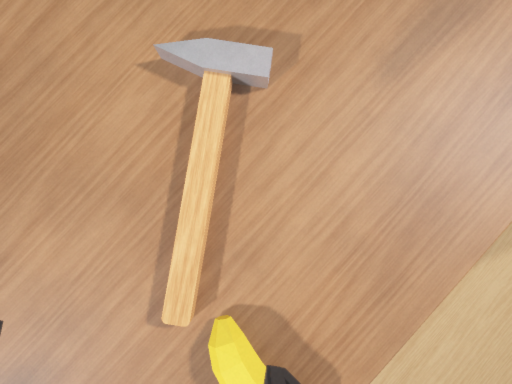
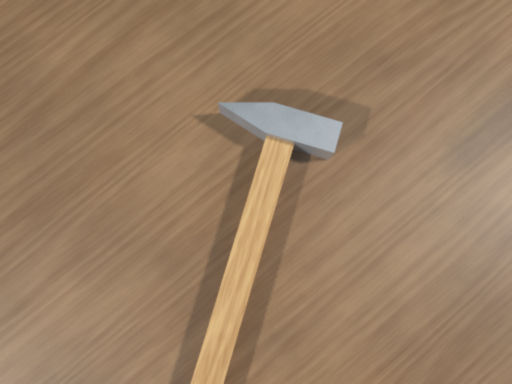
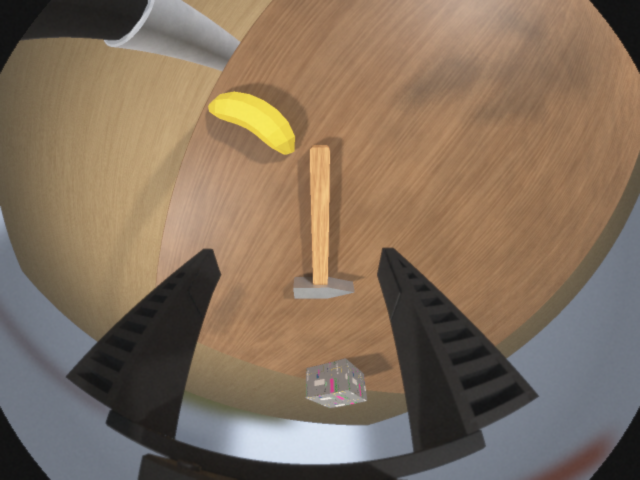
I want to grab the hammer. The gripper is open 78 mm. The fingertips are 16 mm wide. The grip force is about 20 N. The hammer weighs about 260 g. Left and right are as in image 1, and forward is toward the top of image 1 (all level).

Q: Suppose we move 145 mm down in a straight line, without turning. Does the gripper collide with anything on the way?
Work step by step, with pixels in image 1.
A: Path of the gripper's tip: [129, 371] to [203, 281]
Height above the table: 150 mm to 6 mm
Nothing is in the way.
Answer: No
